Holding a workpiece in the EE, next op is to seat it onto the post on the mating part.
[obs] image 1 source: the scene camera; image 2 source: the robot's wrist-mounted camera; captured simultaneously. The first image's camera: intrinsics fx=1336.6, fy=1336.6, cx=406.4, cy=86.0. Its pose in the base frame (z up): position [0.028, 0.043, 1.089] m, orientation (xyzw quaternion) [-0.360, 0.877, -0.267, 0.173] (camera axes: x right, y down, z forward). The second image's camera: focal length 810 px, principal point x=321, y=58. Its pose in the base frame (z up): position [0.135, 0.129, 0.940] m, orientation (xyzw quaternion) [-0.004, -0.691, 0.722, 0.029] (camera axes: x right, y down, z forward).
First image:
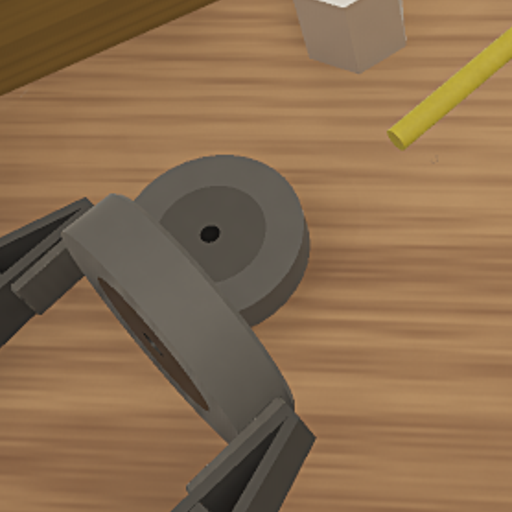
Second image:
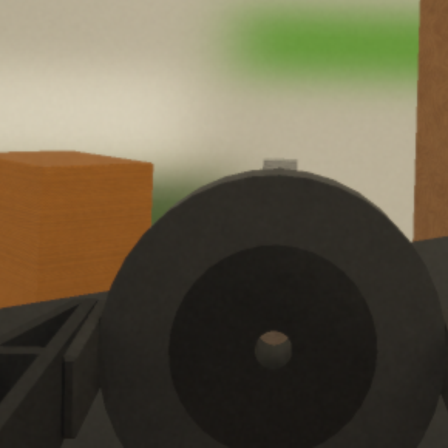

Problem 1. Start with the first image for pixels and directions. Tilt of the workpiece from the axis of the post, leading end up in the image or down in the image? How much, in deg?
0°
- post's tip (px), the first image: x=395, y=140
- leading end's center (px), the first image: x=203, y=301
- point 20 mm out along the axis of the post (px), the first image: x=305, y=216
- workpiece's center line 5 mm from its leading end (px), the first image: x=178, y=323
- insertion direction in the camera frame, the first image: [0.72, -0.60, 0.34]
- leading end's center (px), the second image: x=274, y=327
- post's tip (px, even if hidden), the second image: x=276, y=266
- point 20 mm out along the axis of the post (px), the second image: x=275, y=292
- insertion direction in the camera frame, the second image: [-0.05, 0.04, 1.00]
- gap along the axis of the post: 41.1 mm
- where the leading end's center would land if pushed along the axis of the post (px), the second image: x=276, y=265
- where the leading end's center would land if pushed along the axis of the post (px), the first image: x=395, y=139
